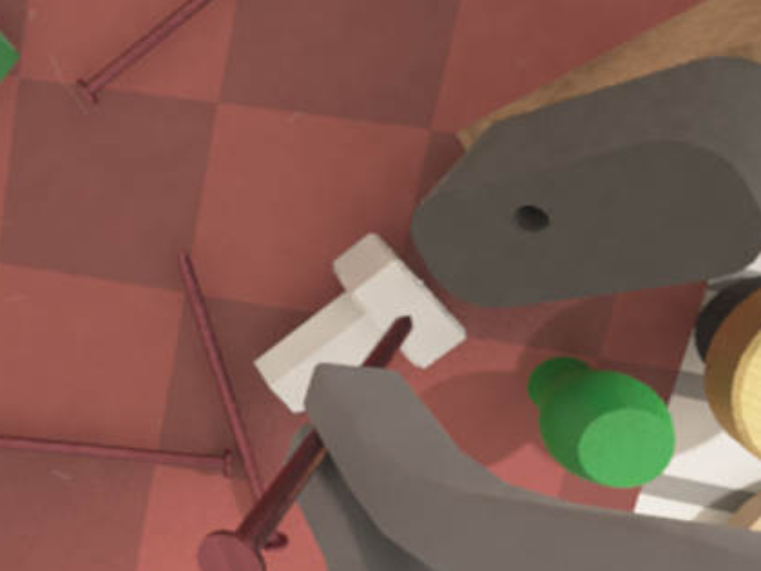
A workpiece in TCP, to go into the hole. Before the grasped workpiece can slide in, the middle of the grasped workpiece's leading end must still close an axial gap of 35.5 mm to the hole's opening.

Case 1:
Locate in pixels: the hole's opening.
(530, 220)

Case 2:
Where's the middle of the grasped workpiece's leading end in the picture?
(409, 316)

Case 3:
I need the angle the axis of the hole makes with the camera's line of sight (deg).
36

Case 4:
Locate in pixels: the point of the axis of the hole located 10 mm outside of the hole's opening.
(509, 249)

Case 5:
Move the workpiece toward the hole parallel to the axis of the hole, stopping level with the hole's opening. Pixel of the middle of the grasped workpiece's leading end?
(493, 208)

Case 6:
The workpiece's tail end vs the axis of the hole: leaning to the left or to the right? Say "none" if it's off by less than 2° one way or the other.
none

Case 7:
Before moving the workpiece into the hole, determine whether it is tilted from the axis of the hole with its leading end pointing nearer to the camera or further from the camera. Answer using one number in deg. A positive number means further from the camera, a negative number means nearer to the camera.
21

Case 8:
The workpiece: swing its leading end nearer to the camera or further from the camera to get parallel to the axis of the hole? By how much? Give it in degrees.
21° nearer

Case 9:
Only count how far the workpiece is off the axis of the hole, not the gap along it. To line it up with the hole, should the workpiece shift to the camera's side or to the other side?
the camera's side

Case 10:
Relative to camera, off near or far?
Far
